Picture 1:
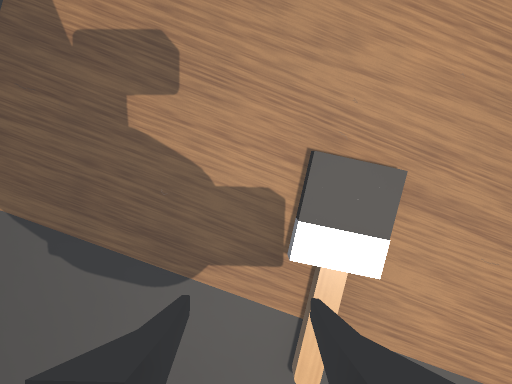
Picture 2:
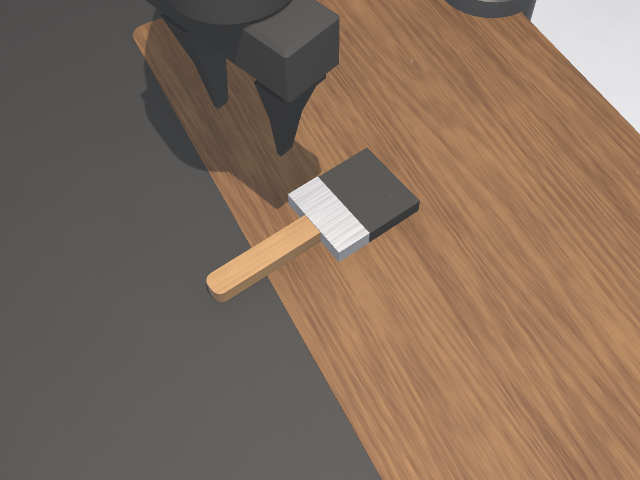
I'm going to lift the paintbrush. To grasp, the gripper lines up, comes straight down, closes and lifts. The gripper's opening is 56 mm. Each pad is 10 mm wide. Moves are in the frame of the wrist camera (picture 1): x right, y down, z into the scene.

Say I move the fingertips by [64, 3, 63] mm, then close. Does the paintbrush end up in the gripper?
Yes

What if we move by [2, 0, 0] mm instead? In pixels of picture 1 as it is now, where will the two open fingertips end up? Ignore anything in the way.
[194, 304] and [315, 307]

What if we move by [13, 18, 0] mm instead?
[217, 342] and [338, 345]

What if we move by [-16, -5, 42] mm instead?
[176, 270] and [270, 273]

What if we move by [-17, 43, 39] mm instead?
[173, 354] and [269, 356]

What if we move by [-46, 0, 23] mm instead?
[113, 289] and [218, 292]
